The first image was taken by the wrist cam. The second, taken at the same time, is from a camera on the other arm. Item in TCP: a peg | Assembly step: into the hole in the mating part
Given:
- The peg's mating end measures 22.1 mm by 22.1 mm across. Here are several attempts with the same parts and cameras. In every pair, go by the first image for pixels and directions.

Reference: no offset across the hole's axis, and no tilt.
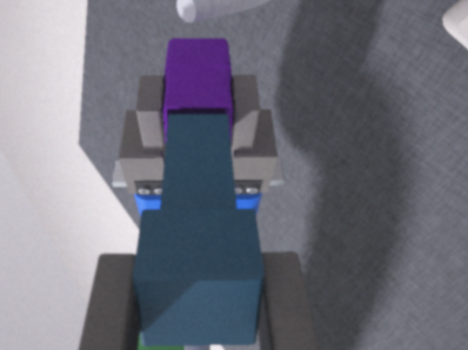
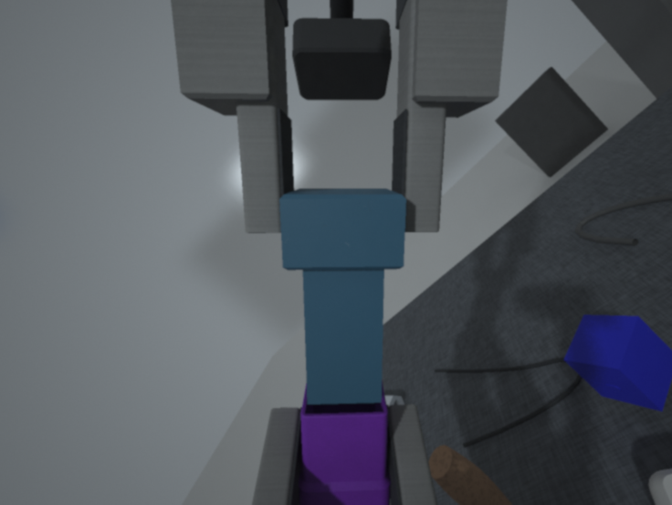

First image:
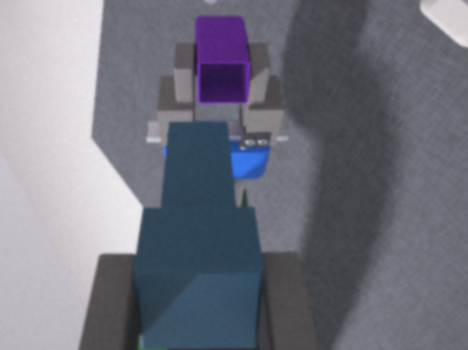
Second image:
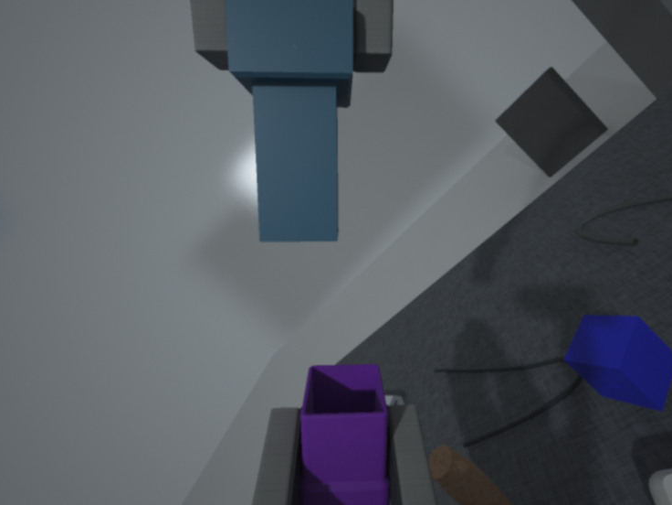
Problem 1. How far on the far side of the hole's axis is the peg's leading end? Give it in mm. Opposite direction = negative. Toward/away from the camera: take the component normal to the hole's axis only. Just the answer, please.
-7.5

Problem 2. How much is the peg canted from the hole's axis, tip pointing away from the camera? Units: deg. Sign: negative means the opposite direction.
+3

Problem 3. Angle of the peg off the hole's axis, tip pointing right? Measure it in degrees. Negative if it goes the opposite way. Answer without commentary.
0

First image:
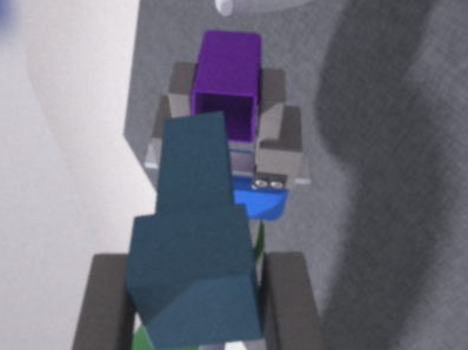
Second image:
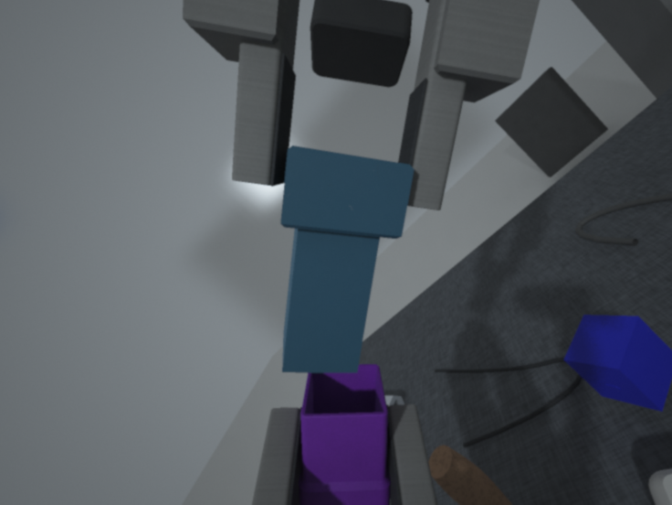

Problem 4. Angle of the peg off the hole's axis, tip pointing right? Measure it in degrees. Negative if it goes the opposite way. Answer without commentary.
-8

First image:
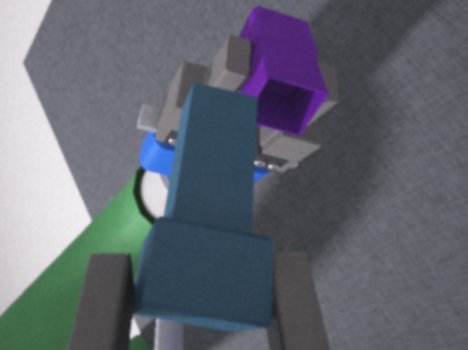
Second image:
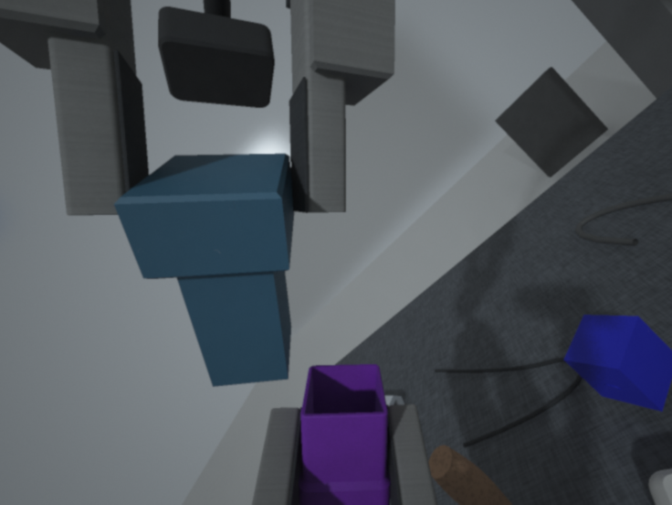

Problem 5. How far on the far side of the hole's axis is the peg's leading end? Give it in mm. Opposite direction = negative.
-16.0

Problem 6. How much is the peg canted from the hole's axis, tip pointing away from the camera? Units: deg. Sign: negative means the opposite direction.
-16

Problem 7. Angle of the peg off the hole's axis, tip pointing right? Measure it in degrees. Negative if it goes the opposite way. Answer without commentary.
+8

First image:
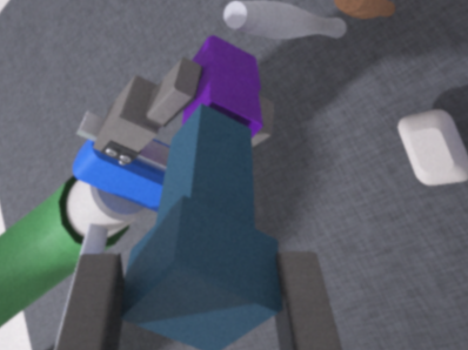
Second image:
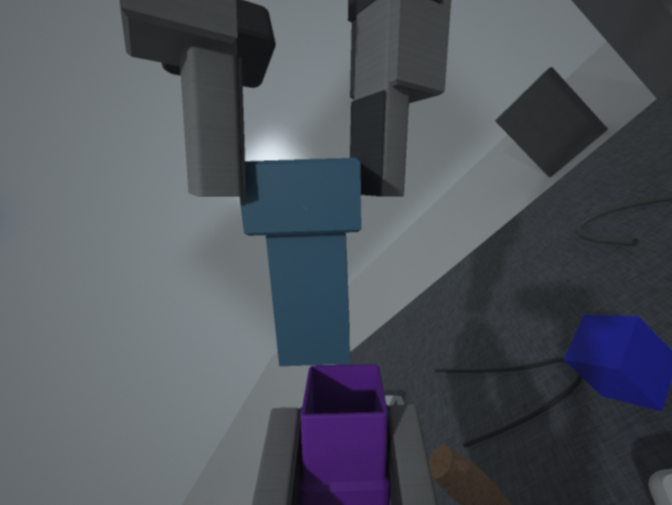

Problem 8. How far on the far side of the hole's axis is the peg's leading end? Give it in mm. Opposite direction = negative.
-10.3

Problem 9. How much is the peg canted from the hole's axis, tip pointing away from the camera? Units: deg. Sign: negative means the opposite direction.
-1

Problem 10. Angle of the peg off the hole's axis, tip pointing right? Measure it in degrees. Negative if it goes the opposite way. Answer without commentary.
+3

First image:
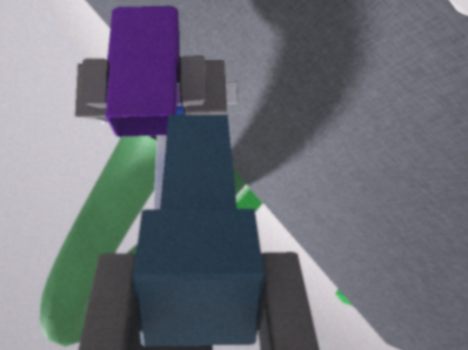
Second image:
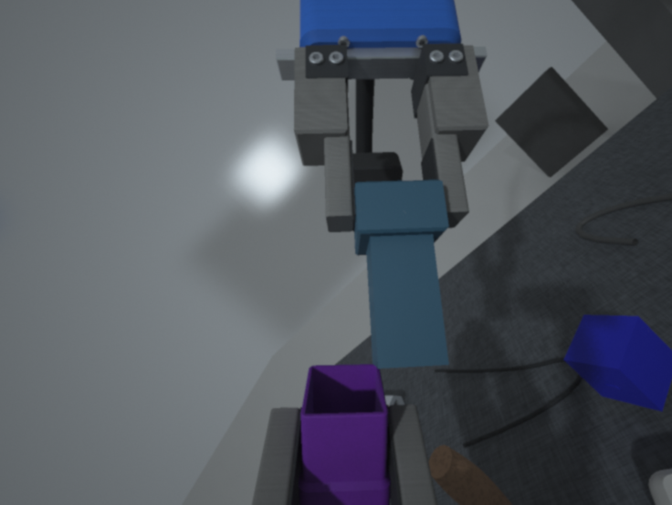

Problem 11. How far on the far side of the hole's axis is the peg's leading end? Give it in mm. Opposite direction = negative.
-4.3

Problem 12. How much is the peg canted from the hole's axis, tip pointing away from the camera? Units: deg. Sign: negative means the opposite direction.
+29

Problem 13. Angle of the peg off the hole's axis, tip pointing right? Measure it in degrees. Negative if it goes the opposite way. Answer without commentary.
+3
